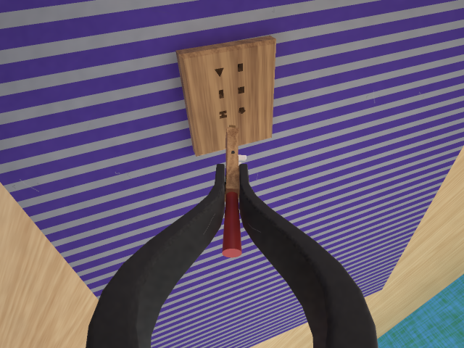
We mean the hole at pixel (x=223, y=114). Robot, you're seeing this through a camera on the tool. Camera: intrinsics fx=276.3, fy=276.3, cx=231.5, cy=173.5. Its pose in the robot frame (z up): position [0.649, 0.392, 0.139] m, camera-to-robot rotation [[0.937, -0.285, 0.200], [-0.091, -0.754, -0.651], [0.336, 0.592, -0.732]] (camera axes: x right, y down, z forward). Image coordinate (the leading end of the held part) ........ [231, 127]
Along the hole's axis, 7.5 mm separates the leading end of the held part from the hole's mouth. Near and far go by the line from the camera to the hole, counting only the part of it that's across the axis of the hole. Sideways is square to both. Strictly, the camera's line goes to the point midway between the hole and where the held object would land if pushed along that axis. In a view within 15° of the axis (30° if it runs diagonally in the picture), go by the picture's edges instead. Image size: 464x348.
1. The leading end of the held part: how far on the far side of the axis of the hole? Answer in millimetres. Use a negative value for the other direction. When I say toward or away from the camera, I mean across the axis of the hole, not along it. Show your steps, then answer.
Tip at [231, 127], hole at [223, 114]
Gap along the axis ≈ 7.5 mm
Pushed straight in, it lands at [227, 120]
Its miss has a component of 7.5 px further from the camera
Scale that way ≈ 1.57 px/mm
Offset = 7.5 / 1.57 = 4.8 mm
Answer: +4.8
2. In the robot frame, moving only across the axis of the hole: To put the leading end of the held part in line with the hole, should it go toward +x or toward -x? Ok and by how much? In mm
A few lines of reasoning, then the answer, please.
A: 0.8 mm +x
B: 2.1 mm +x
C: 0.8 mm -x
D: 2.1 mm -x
Move to the right ≈ 0.0 mm, along [0.90, 0.43, 0.00]
Move further from the camera ≈ -4.8 mm, along [0.43, -0.90, 0.00]
x: 0.0 × 0.9 + -4.8 × 0.43 = -2.1 mm
Answer: D
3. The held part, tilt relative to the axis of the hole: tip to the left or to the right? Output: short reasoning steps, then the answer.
Tip at [231, 127]
50 mm back along its center line: [231, 204]
If it were straight, that would be at [274, 185]
The difference has a component of 45.5 px to the left
At about 2.46 px/mm, that's 45.5 / 2.46 = 18.5 mm
Its rear end leans asin(18.5 / 50) = 22° that way, so its tip points to the right
Answer: right
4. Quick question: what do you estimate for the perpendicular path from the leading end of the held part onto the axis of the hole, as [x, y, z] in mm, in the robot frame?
[-2.0, 4.3, 0.0]
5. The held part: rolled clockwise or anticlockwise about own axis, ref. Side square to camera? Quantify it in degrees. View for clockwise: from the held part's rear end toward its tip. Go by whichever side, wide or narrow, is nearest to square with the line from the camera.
Hard to tell from this view: probably between 19° clockwise and 22° anticlockwise. A closer look or another angle would help.
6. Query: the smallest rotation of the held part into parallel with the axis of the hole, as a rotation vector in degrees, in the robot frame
[-8, 20, 0]
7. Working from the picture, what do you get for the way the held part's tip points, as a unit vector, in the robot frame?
[0.35, 0.13, -0.93]
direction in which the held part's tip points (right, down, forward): [0.00, -0.75, 0.66]
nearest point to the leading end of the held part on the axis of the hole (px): [227, 120]
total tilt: 22°
